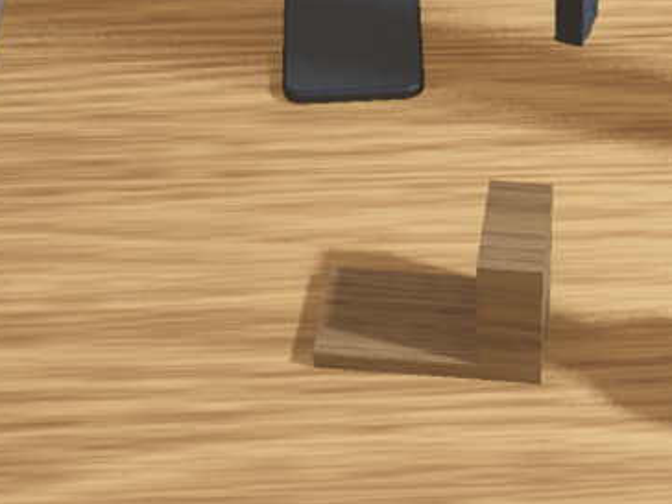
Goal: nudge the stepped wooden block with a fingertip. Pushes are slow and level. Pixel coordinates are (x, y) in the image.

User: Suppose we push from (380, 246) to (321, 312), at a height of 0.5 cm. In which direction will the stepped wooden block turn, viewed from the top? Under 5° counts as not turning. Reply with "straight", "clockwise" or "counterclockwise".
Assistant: counterclockwise
